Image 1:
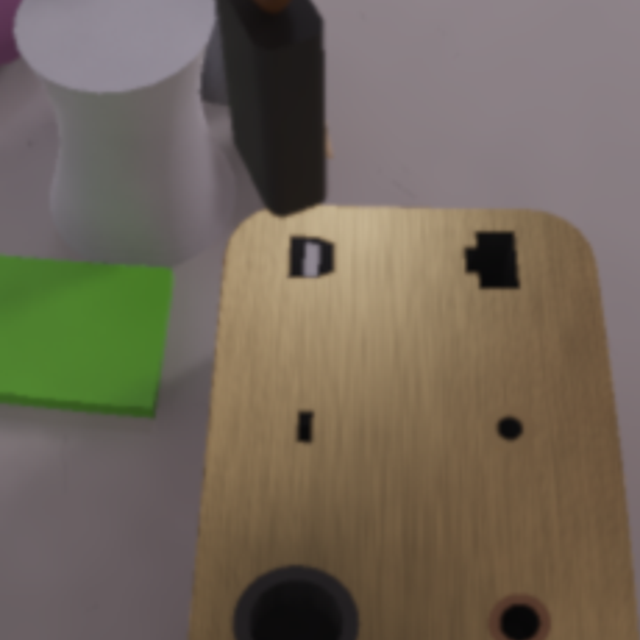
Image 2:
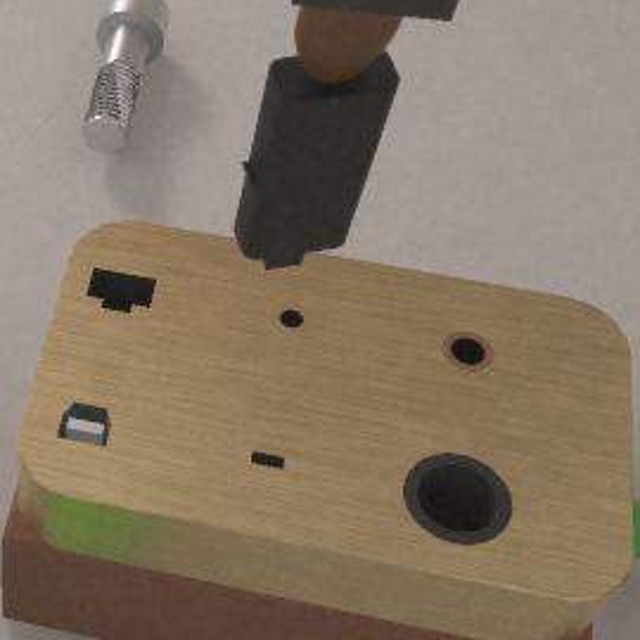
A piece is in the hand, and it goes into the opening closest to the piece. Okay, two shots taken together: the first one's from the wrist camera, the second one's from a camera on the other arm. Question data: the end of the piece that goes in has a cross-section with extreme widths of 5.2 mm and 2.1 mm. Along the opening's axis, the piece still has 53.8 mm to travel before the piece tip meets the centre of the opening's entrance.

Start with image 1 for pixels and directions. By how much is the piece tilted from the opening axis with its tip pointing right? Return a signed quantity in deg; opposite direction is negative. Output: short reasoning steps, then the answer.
Tip at (281, 194)
30 mm back along its center line: (268, 21)
If it were straight, that would be at (279, 18)
The difference has a component of 10.8 px left
At about 9.99 px/mm, that's 10.8 / 9.99 = 1.1 mm
Its upper end leans asin(1.1 / 30) = 2° that way, so its tip points right
So: 2

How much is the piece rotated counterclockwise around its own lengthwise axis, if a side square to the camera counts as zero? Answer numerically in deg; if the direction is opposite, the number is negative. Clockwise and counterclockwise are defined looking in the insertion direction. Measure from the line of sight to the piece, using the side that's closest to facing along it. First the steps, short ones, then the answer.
Across its tip, its midline runs from (273, 197) to (289, 192)
Square to the camera, that would run from (272, 195) to (289, 194)
So it's rolled about 19° counterclockwise
So: 19

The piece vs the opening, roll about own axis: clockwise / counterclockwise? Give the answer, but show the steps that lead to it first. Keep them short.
Across its tip, its midline runs from (273, 197) to (289, 192)
Matched to the opening, that would run from (272, 194) to (289, 194)
So it's rolled about 25° counterclockwise
So: Counterclockwise

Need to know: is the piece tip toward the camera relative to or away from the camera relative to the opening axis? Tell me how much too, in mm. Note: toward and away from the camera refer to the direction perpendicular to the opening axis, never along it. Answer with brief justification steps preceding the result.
Image 1: tip at (281, 194), opening at (305, 426)
Image 2: tip at (281, 262), opening at (267, 460)
Let g be the gap along the axis, d the offset away from image 1's camera, and s the offset to the right in image 1
s ≈ -3.7 mm
In image 1 it looks 27.7 mm out along the axis: 0.41 g + 0.91 d + 0.02 s = 27.7
In image 2 it looks 26.6 mm out along the axis: 0.56 g - 0.1 d + 0.82 s = 26.6
Solving: g = 54.0 mm, d = 6.2 mm
So: Away, 6.2 mm

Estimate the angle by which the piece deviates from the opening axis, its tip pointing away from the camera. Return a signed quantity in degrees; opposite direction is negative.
1
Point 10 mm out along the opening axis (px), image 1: (306, 399)
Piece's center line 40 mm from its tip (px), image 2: (346, 31)
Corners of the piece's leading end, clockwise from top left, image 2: (260, 259), (297, 253), (302, 265), (265, 270)
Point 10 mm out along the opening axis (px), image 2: (277, 427)
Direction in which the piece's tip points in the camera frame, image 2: [0.01, 0.52, 0.86]
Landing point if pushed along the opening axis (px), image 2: (228, 471)
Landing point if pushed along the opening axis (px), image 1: (282, 390)
